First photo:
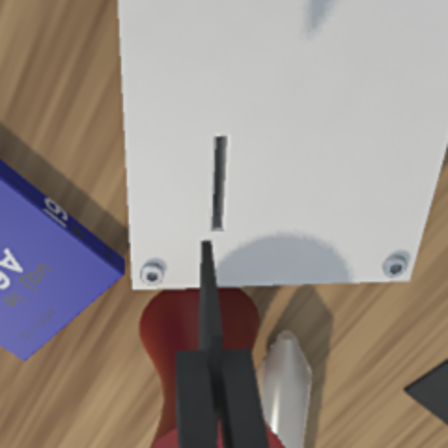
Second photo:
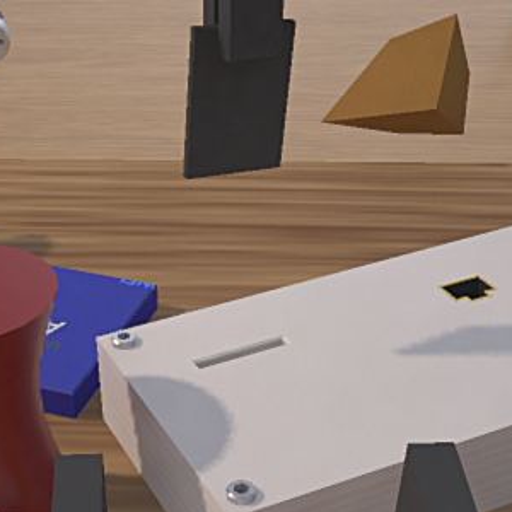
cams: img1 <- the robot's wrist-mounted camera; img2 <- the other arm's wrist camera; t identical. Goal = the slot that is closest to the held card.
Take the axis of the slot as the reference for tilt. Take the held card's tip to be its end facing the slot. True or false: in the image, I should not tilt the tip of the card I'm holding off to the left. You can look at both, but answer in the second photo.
True

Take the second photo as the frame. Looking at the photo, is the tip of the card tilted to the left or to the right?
To the left.

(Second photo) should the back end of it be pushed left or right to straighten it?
left

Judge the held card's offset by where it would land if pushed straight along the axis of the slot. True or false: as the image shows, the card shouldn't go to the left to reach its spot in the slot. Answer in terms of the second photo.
True

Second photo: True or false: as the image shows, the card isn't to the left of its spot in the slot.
False

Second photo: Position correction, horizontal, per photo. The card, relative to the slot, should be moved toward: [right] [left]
Right

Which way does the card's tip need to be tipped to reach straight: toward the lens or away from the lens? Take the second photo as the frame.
Away from the lens, by 4°.

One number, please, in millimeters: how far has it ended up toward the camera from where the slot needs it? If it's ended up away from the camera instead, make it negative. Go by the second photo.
-6.5 mm

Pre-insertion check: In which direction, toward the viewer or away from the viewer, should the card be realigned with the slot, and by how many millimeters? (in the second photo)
Toward the viewer, 6.5 mm

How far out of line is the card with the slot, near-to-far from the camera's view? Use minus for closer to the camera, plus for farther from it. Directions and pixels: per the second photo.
+6.5 mm
